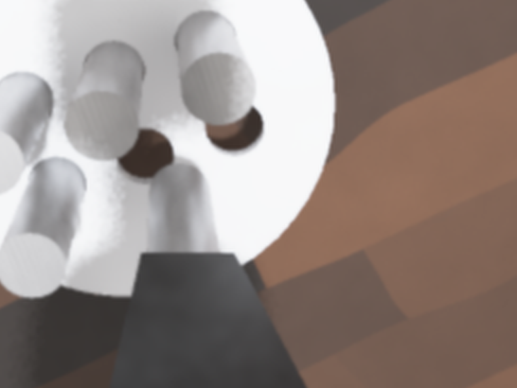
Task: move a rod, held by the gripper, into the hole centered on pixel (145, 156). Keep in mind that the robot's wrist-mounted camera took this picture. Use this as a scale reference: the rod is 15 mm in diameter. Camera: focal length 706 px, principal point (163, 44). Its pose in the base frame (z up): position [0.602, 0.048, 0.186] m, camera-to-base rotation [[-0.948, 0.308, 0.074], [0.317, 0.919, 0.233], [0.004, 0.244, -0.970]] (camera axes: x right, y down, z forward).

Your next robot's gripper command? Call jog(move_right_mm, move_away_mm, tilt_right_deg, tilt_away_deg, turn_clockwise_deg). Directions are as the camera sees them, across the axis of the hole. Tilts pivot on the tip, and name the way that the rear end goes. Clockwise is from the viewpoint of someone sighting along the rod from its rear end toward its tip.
jog(-8.7, -2.9, 0, 0, 0)

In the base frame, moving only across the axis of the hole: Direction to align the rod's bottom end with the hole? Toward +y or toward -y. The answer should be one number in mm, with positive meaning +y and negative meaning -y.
-5.5

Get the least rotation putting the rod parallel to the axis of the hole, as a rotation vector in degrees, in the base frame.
[0, 0, 0]

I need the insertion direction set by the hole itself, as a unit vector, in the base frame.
[0.00, 0.00, -1.00]

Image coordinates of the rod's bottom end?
(179, 192)

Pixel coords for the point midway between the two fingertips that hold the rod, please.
(187, 316)

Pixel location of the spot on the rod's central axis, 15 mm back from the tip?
(181, 222)

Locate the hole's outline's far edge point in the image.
(145, 184)

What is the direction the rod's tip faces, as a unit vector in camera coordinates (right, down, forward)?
[0.00, -0.24, 0.97]

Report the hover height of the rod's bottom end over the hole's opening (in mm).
15.2

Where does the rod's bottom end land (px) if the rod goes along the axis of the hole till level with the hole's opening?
(178, 166)

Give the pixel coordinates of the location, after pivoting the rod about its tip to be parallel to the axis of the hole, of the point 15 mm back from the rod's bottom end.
(181, 222)

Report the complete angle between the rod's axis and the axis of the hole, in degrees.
0
